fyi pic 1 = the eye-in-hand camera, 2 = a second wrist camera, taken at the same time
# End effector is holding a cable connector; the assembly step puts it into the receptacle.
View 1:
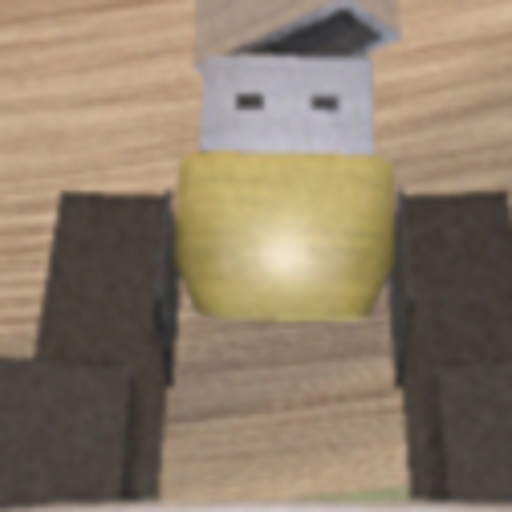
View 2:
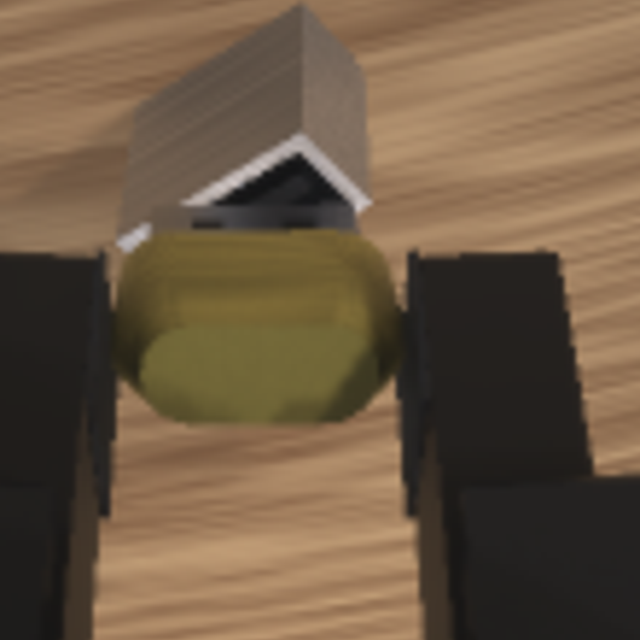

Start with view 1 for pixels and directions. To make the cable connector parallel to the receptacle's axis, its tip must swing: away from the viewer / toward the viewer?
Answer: Away
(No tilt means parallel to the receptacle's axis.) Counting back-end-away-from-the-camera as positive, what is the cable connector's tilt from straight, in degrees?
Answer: 19.1 degrees
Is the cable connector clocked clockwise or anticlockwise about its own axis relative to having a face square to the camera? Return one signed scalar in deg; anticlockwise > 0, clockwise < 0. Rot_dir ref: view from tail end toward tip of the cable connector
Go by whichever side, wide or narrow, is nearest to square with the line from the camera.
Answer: 0.1
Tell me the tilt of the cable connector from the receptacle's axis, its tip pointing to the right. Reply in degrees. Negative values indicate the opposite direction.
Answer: 3.1
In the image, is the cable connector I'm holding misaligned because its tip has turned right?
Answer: Yes
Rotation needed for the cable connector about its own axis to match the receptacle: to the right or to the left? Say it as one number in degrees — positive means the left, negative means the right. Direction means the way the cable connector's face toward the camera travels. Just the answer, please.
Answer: 38.2
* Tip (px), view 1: (288, 64)
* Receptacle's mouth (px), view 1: (297, 54)
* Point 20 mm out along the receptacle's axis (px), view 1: (302, 206)
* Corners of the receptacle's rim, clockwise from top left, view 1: (211, 69), (344, 6), (385, 37), (253, 98)
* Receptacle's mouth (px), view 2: (242, 224)
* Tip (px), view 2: (252, 239)
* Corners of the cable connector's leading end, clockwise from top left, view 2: (151, 203), (353, 202), (352, 274), (152, 275)
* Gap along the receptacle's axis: 1.7 mm
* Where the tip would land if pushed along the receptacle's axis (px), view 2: (252, 228)
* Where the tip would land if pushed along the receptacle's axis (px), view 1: (288, 52)
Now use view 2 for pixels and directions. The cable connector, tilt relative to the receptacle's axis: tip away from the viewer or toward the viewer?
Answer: Away
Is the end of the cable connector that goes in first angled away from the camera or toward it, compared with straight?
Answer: away
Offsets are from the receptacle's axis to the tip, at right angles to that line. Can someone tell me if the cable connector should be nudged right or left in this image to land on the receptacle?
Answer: It should be nudged left.
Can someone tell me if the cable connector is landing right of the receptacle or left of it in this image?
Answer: It's landing right of it.
